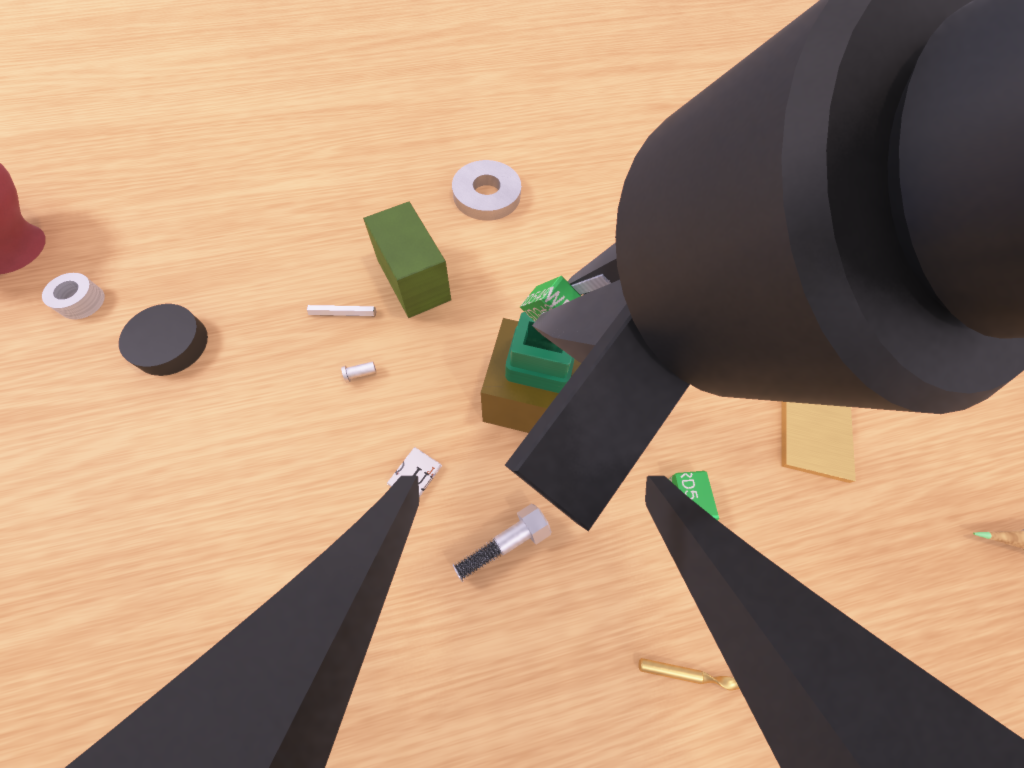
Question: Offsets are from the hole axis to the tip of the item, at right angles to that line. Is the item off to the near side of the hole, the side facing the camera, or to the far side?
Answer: far
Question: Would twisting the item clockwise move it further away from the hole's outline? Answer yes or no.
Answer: Yes
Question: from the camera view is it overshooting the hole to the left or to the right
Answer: to the left
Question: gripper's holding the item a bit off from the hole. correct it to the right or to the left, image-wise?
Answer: to the right
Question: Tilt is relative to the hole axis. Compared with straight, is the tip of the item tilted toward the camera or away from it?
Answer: The tip is tilted 23° away from the camera.
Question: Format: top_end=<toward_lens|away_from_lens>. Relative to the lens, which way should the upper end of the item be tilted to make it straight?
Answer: top_end=away_from_lens
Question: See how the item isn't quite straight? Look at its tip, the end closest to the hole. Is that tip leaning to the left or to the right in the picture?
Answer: Left
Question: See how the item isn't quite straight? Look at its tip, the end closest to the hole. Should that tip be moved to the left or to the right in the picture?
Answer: Right
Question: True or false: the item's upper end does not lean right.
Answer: false
